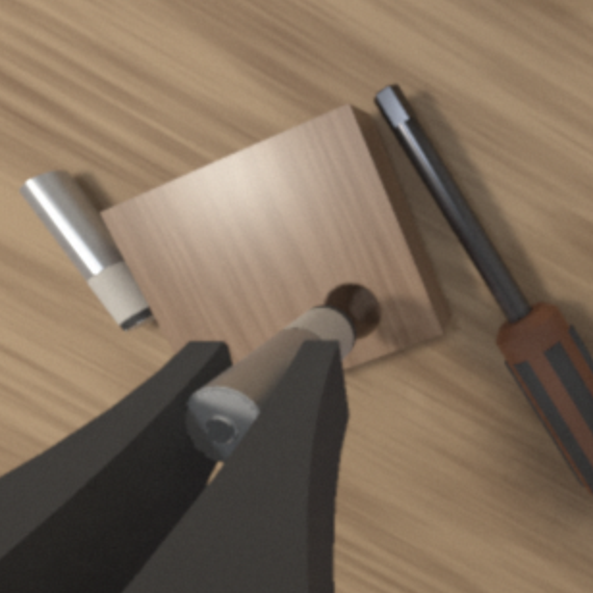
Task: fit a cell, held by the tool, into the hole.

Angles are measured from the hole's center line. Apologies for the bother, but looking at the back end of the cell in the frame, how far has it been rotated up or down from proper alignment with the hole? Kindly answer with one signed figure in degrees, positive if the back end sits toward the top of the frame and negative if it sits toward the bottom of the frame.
-4°
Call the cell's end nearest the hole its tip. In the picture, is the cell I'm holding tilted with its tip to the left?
No
